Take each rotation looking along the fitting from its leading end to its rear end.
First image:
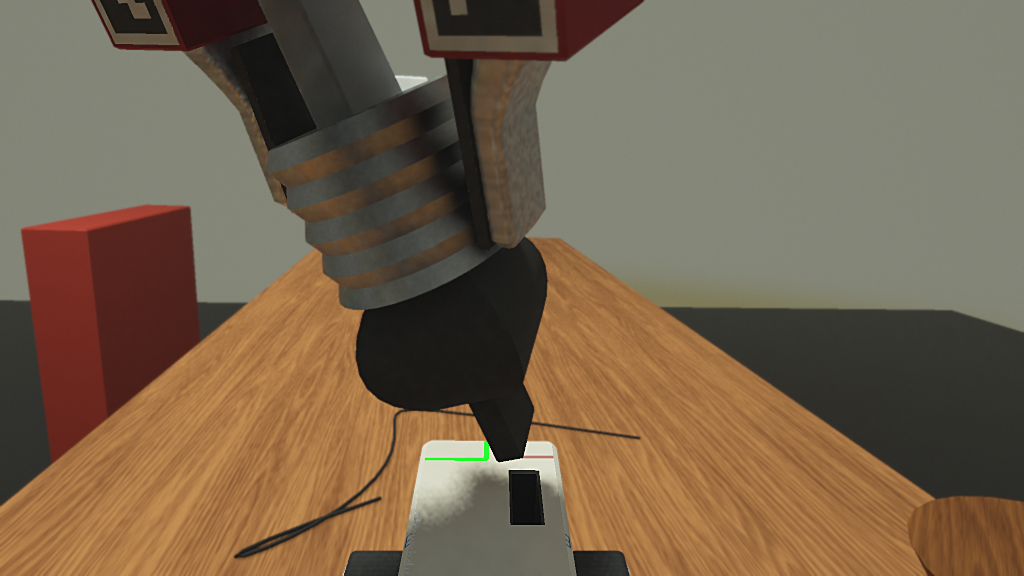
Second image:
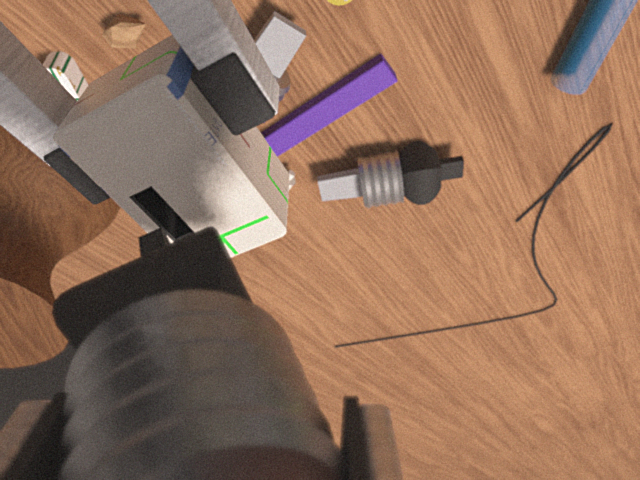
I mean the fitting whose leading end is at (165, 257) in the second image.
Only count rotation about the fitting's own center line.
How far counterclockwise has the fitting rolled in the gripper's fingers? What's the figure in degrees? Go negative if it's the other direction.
-19
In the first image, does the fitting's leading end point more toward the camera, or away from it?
away
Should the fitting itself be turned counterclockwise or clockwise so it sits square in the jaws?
counterclockwise
